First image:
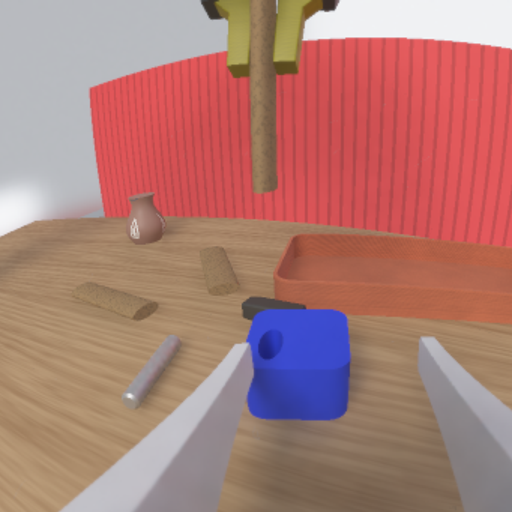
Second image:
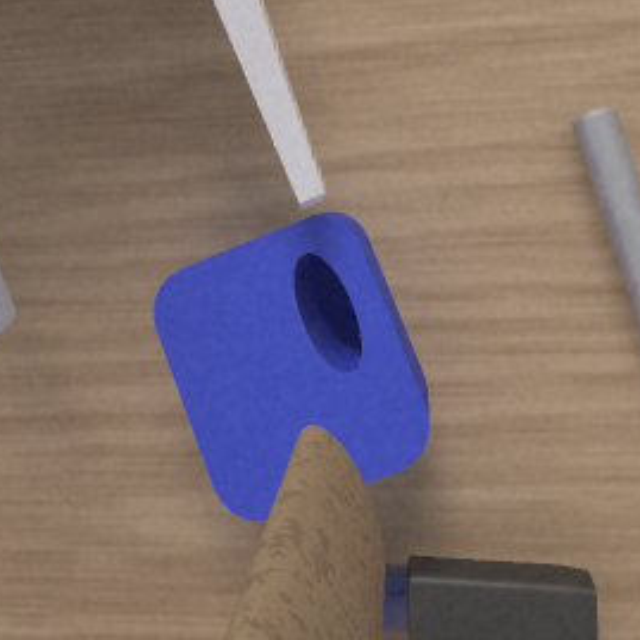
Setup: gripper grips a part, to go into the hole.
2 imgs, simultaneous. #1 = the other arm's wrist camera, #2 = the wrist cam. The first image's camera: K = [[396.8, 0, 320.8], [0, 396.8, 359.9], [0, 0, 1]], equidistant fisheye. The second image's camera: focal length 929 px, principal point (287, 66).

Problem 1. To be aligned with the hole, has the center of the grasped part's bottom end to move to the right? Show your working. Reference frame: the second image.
Leading end at (339, 513), hole at (327, 312)
Gap along the axis ≈ 67.1 mm
Pushed straight in, it lands at (366, 397)
Its miss has a component of 38.5 px to the right
Scale that way ≈ 4.76 px/mm
Offset = 38.5 / 4.76 = 8.1 mm
Final answer: No
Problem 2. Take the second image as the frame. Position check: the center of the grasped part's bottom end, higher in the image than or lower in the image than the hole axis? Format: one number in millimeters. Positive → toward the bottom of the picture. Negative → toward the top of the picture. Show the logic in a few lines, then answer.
Leading end at (339, 513), hole at (327, 312)
Gap along the axis ≈ 67.1 mm
Pushed straight in, it lands at (366, 397)
Its miss has a component of 83.6 px toward the bottom of the picture
Scale that way ≈ 4.91 px/mm
Offset = 83.6 / 4.91 = 17.0 mm
Final answer: 17.0
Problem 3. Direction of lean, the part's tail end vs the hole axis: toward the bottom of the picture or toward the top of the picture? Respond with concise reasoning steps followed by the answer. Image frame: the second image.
Leading end at (339, 513)
20 mm back along its center line: (326, 582)
If it were straight, that would be at (324, 576)
The difference has a component of 6.5 px toward the bottom of the picture
At about 9.11 px/mm, that's 6.5 / 9.11 = 0.7 mm
Its tail end leans asin(0.7 / 20) = 2° that way, so its leading end points toward the top of the picture
Final answer: Down
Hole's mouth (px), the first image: (270, 343)
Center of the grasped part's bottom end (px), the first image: (265, 189)
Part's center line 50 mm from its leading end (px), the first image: (263, 76)
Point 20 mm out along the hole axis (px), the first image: (267, 304)
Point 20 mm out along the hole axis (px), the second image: (317, 328)
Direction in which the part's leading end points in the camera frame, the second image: [0.13, 0.08, 0.99]
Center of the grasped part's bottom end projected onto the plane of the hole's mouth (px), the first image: (273, 323)
